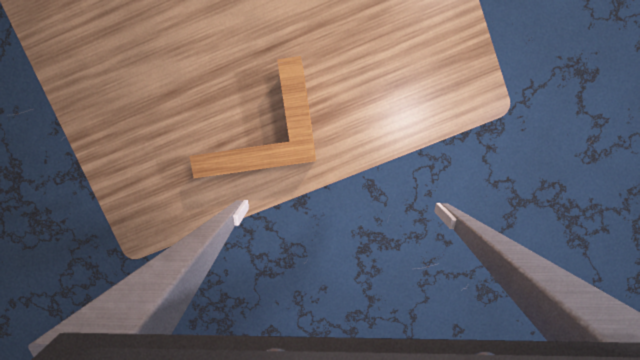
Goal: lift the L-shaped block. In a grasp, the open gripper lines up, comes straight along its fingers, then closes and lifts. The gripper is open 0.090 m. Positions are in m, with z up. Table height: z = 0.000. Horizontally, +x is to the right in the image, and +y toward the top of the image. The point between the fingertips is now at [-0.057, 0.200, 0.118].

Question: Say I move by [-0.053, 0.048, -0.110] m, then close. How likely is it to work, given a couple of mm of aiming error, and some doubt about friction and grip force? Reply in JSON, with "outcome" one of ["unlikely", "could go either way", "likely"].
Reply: {"outcome": "likely"}

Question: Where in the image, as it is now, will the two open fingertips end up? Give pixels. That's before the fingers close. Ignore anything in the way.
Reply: [224, 128] and [322, 130]
